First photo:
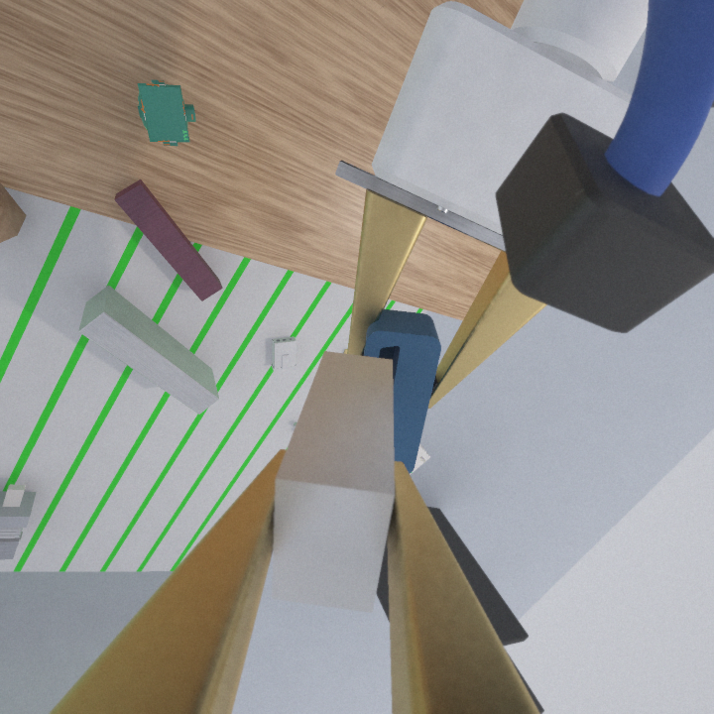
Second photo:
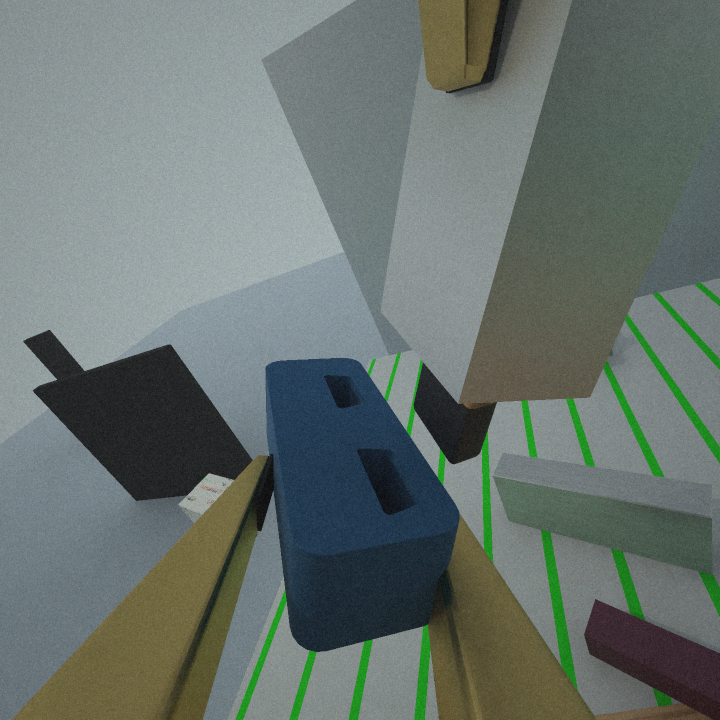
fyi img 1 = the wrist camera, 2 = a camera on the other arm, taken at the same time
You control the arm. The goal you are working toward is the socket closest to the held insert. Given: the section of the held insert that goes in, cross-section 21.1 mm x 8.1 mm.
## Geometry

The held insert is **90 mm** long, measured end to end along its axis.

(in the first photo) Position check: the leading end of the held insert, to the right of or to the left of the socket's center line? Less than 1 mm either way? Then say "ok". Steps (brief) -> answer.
Leading end at (357, 375), socket at (387, 366)
Gap along the axis ≈ 9.1 mm
Pushed straight in, it lands at (358, 365)
Its miss has a component of 29.1 px left
Scale that way ≈ 2.19 px/mm
Offset = 29.1 / 2.19 = 13.3 mm
=> left
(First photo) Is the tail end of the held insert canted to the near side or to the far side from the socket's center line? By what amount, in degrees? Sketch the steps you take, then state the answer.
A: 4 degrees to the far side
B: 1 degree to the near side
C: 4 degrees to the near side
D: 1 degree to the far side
If it were straight, the held insert would be seen about 31° from end-on
It's seen about 27° from end-on
Its tail end leans 31 - 27 = 4° to the near side, so its leading end points to the far side
=> C
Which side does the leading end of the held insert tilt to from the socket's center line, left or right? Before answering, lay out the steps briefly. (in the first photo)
Leading end at (357, 375)
50 mm back along its center line: (345, 445)
If it were straight, that would be at (350, 455)
The difference has a component of 5.0 px left
At about 3.08 px/mm, that's 5.0 / 3.08 = 1.6 mm
Its tail end leans asin(1.6 / 50) = 2° that way, so its leading end points right
=> right
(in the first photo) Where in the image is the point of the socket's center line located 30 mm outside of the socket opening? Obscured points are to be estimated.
(389, 404)
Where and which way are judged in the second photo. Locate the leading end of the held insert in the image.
(445, 432)
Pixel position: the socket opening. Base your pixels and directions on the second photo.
(387, 476)
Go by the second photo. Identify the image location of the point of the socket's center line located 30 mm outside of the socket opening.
(403, 350)
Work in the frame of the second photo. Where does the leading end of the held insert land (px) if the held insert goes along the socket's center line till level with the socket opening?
(439, 465)
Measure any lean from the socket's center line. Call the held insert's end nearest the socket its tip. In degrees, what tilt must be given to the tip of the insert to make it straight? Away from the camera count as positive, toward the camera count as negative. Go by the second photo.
-3°
